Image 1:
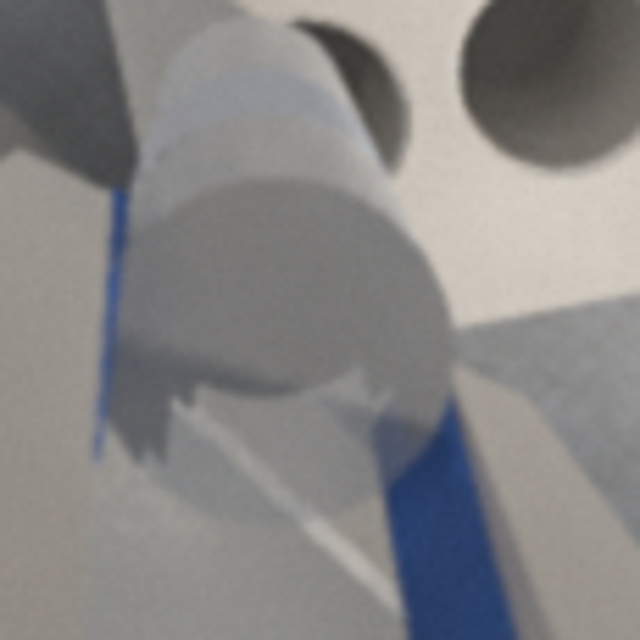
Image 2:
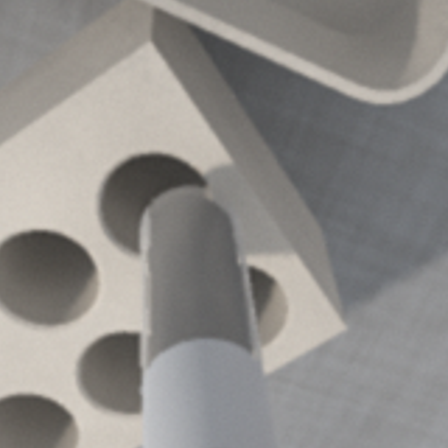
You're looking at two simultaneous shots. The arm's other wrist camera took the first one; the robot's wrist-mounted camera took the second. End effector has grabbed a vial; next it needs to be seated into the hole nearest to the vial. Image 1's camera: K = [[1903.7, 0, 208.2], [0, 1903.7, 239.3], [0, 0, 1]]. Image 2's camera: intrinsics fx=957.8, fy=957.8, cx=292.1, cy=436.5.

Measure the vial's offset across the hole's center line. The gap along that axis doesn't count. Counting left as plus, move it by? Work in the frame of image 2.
7 mm
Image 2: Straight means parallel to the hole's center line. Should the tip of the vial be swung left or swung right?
It should be swung right.
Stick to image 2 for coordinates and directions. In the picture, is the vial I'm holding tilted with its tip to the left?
Yes
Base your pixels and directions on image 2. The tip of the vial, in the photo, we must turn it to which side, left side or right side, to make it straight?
right
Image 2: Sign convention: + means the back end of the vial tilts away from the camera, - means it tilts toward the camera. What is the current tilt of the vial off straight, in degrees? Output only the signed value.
+4
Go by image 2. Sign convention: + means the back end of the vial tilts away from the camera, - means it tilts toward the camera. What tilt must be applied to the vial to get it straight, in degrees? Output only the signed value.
-4
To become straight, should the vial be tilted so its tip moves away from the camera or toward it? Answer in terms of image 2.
It should be tilted so its tip moves away from the camera.
